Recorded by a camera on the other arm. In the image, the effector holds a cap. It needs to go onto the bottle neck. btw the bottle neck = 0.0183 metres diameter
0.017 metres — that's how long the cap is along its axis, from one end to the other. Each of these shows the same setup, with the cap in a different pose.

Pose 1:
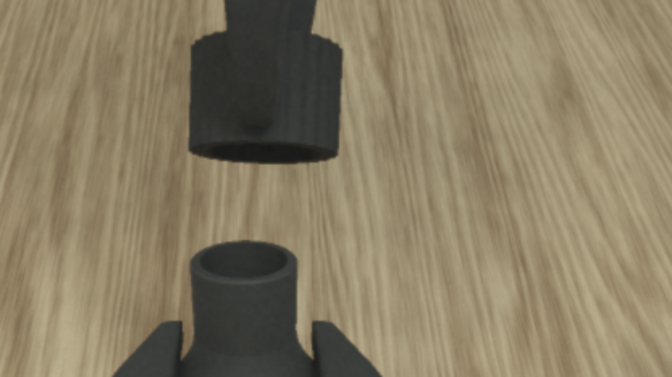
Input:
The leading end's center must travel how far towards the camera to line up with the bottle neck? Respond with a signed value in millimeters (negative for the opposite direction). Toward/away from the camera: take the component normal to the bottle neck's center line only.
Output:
9.7
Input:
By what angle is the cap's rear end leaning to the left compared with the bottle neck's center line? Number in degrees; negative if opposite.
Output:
-2.8
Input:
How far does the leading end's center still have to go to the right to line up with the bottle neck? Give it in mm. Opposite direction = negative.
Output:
-3.6
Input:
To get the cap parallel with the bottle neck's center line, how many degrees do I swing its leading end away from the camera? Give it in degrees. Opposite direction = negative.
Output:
23.7
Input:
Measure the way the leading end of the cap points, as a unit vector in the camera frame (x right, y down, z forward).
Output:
[-0.03, 0.99, 0.11]
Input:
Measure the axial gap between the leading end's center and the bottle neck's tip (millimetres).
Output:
15.3 mm

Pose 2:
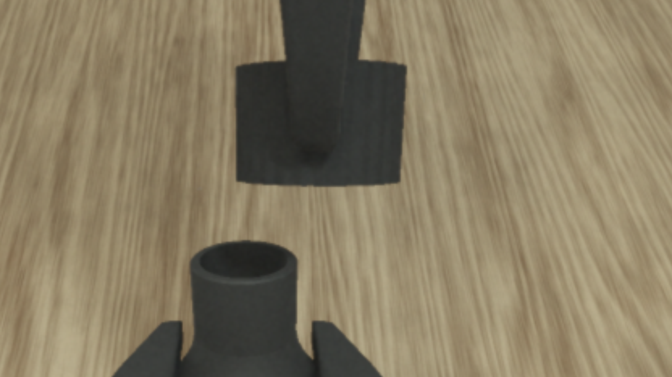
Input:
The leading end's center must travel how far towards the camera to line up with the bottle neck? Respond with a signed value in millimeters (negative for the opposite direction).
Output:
-1.8
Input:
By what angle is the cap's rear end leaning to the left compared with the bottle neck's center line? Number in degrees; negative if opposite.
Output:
-0.6
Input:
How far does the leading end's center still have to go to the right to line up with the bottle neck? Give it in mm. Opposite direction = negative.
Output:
-11.8
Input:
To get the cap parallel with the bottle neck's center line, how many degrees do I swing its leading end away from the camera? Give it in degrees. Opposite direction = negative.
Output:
13.5
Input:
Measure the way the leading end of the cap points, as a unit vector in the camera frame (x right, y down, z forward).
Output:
[0.00, 0.96, 0.28]
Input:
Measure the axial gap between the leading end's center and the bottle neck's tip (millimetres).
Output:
14.1 mm

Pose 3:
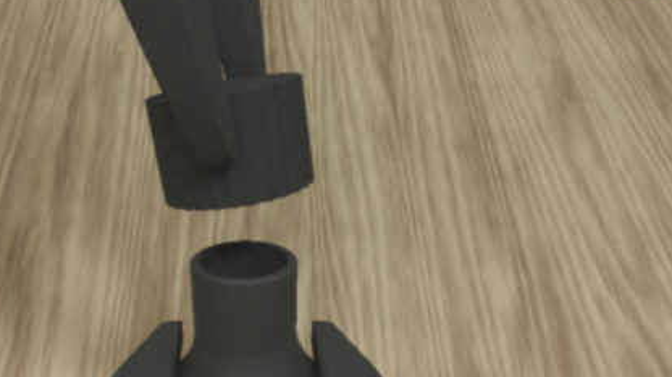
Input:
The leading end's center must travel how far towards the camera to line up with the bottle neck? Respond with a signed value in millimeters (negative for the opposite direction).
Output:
6.2
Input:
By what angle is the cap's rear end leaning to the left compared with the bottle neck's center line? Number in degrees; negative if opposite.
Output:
7.6
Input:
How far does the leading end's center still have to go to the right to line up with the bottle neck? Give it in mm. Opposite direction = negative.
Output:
0.5
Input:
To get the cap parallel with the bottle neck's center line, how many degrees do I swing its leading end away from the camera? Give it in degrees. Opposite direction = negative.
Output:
4.8
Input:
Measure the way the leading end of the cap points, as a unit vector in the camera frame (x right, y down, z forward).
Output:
[0.15, 0.90, 0.42]
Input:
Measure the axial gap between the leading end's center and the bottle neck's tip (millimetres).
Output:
10.3 mm

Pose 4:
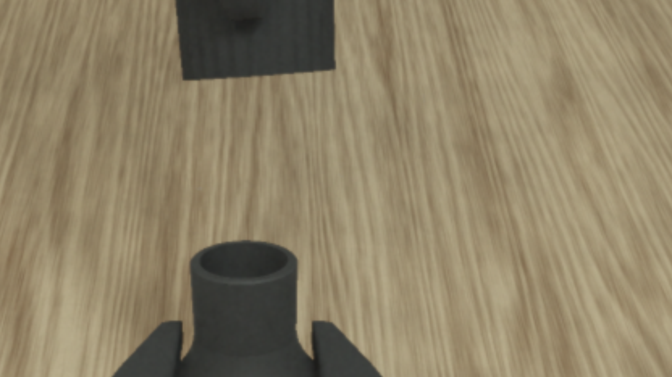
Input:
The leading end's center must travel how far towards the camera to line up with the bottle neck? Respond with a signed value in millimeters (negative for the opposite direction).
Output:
13.7
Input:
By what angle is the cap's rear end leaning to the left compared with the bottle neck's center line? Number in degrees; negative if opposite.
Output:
2.9
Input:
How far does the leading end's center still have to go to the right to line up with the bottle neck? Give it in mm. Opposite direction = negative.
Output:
-3.0
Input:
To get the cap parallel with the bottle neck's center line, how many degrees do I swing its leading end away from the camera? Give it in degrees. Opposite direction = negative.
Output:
8.5
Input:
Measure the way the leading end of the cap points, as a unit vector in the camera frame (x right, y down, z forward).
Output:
[0.07, 0.93, 0.36]
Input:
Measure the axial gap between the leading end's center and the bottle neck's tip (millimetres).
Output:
27.4 mm

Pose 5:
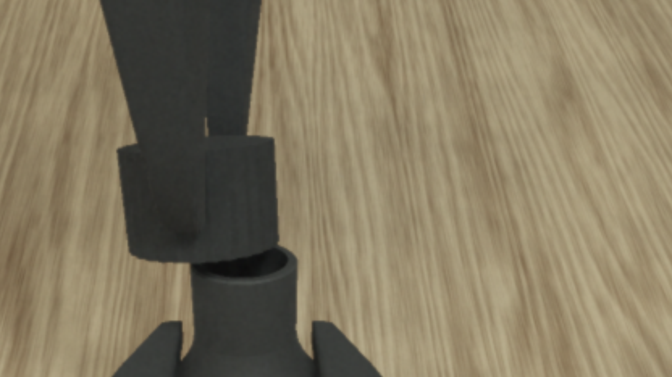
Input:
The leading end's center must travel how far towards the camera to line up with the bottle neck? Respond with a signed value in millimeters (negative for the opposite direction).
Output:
2.0
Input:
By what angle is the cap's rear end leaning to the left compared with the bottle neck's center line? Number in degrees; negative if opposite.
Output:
2.0
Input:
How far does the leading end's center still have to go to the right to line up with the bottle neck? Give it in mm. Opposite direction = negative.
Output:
6.6
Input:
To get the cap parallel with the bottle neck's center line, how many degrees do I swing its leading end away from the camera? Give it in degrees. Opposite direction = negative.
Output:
9.0
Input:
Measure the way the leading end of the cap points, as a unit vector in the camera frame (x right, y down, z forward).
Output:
[0.06, 0.93, 0.36]
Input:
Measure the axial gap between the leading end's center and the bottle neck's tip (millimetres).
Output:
2.2 mm
